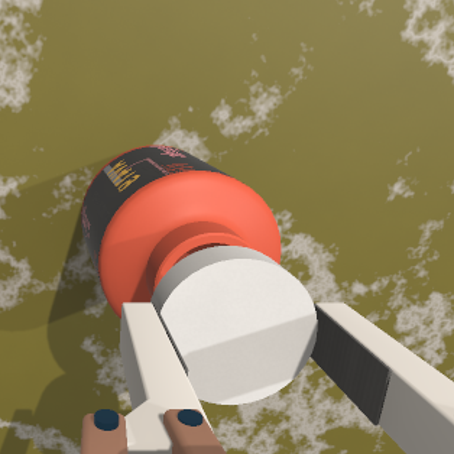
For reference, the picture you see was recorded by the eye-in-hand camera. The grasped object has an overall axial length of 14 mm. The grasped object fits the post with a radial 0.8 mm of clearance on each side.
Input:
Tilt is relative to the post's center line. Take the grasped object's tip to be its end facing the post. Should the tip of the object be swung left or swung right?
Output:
It should be swung left.
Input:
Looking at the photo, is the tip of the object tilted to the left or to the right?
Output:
To the right.
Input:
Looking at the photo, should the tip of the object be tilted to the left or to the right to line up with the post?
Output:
To the left.
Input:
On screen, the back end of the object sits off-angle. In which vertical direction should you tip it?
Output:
Down
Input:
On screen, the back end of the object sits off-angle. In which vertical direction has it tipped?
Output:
Up
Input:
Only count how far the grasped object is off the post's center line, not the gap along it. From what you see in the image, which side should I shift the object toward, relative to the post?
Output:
The right
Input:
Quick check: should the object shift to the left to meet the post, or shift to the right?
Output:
It should shift to the right.
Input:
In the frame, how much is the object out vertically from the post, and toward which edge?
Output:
1.8 mm, toward the top edge
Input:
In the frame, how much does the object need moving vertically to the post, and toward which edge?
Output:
1.8 mm, toward the bottom edge
